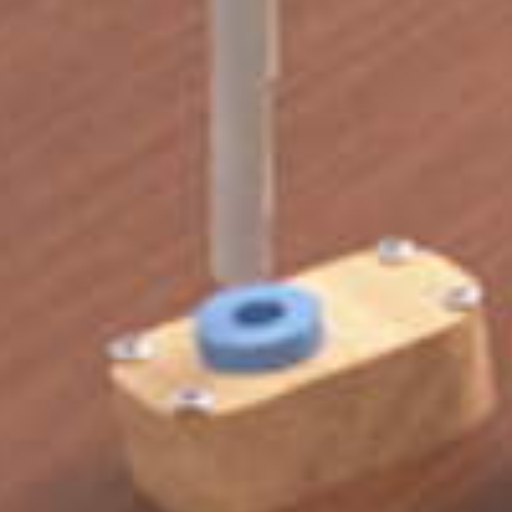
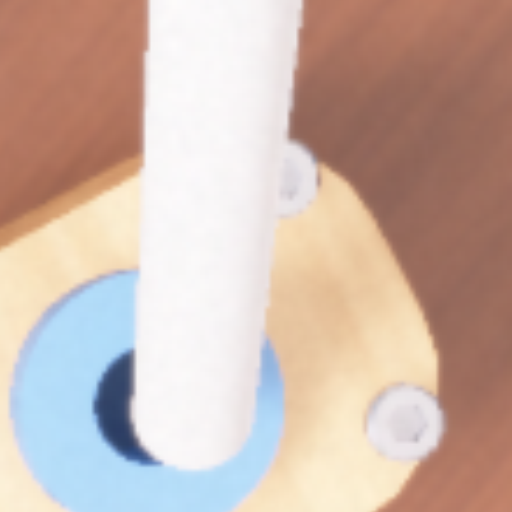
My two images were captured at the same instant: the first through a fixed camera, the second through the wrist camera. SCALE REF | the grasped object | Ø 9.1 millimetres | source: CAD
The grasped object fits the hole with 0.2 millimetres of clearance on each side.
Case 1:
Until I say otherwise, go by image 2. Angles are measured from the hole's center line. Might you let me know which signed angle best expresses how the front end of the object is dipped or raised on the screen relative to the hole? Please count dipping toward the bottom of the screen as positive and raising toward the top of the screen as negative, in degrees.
+27°

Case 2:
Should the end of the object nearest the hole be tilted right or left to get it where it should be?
left

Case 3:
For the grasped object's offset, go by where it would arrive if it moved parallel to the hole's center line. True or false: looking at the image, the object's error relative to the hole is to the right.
True
